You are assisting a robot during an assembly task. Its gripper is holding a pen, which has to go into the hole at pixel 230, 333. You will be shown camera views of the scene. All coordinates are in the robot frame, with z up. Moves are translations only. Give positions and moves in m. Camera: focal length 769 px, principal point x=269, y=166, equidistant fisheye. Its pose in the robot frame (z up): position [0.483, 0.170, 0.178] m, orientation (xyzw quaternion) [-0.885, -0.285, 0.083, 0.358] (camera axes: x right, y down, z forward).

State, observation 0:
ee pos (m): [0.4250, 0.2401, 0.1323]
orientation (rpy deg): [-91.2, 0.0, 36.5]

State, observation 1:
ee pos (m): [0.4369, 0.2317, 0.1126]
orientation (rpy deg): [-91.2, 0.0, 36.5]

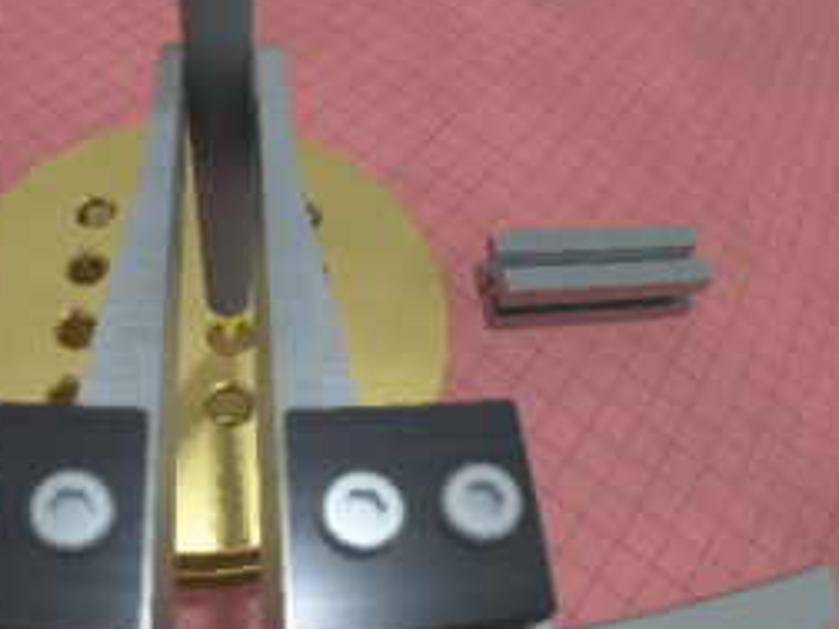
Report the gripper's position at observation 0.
[0.4250, 0.2401, 0.1323]
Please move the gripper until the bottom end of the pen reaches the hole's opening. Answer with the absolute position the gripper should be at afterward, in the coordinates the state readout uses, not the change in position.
[0.4335, 0.2365, 0.1040]
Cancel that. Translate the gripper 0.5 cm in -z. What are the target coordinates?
[0.4369, 0.2317, 0.1076]
